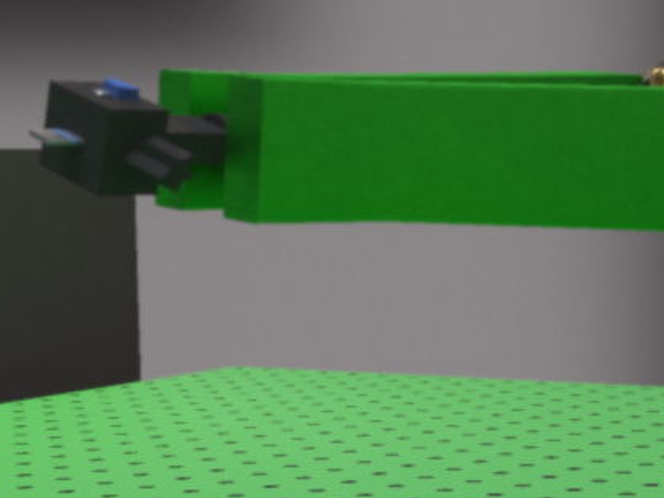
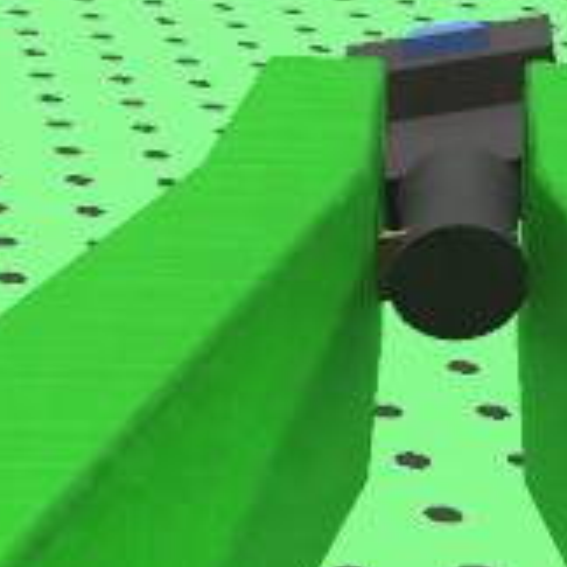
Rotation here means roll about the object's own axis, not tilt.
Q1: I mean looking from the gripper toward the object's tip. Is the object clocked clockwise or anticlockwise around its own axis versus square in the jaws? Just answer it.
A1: anticlockwise
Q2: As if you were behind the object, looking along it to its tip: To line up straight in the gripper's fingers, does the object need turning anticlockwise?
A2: no
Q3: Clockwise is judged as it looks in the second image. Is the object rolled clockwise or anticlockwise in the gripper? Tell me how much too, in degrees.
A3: anticlockwise, 11 degrees
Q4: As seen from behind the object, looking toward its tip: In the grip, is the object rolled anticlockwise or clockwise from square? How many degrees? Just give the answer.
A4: anticlockwise, 11 degrees
